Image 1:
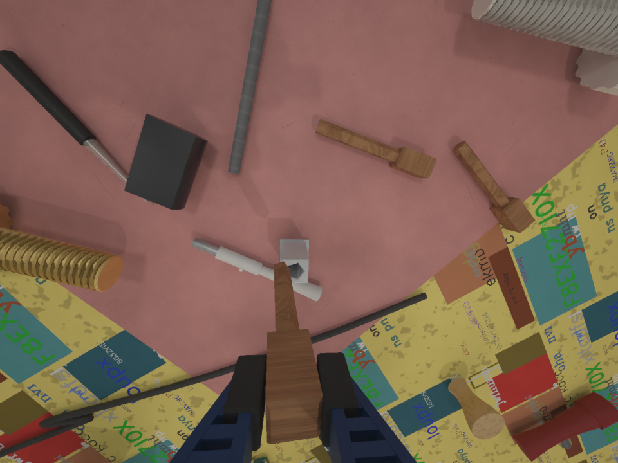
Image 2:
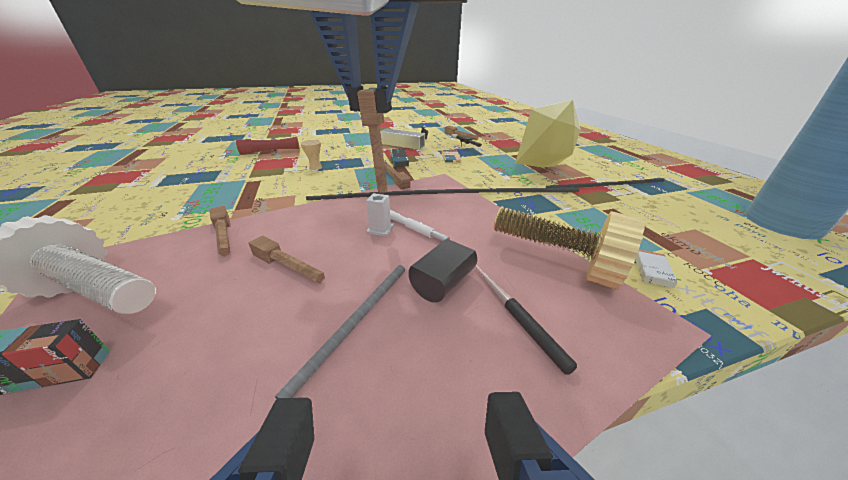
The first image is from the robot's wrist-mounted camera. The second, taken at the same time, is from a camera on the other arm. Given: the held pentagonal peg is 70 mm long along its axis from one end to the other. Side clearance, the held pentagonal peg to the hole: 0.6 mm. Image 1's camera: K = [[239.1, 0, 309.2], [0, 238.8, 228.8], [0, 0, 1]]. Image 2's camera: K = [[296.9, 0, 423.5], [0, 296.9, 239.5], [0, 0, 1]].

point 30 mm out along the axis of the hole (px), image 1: (296, 302)

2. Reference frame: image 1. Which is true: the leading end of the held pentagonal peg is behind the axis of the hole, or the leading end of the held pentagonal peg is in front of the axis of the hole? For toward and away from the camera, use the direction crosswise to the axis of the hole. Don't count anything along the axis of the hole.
in front

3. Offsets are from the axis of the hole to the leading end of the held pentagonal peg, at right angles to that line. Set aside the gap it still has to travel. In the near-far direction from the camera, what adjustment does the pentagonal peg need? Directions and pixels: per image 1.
Move it farther from the camera.
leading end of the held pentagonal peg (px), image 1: (281, 268)
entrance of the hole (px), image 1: (295, 271)

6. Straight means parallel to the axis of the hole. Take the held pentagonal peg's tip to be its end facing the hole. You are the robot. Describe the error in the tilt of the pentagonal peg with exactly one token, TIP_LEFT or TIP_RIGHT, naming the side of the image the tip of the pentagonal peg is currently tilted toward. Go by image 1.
TIP_LEFT
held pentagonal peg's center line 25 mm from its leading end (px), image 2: (378, 158)
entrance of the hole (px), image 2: (377, 197)
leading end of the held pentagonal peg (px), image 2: (382, 191)
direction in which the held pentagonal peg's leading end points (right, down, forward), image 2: [0.06, 0.86, 0.50]
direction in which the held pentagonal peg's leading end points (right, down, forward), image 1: [-0.15, -0.30, 0.94]
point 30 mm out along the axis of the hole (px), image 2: (374, 161)
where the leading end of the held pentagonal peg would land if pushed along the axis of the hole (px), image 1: (281, 261)

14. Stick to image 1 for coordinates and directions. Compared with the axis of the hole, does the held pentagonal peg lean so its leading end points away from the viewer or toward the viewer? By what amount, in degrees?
toward, 3°
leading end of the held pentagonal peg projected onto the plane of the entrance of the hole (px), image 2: (383, 201)
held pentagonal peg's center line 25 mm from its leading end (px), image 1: (283, 298)

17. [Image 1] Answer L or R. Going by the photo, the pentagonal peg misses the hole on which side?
L

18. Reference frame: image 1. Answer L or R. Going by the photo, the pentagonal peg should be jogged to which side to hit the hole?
R

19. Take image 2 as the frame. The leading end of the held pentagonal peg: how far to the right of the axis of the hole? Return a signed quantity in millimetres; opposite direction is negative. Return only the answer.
4.1

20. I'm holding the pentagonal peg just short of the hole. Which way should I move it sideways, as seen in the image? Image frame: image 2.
Left.

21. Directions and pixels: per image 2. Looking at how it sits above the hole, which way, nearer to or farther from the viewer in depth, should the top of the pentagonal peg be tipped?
Toward the viewer
